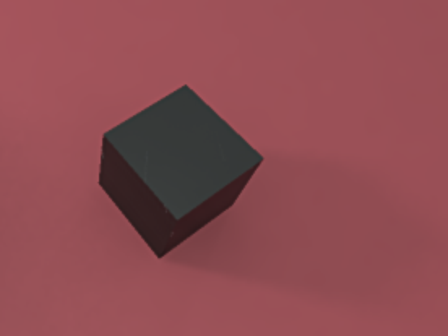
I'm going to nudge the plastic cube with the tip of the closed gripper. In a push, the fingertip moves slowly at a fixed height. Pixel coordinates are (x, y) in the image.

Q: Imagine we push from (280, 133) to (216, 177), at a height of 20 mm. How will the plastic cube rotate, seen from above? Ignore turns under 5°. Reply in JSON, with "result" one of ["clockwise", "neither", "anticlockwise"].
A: {"result": "clockwise"}
